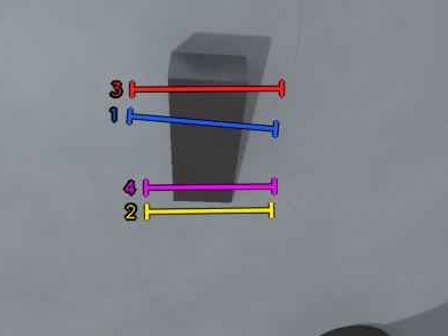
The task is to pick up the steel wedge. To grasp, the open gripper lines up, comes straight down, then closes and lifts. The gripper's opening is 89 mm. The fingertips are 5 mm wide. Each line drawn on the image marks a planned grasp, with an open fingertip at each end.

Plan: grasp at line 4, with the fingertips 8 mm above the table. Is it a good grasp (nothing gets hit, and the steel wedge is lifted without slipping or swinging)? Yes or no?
No
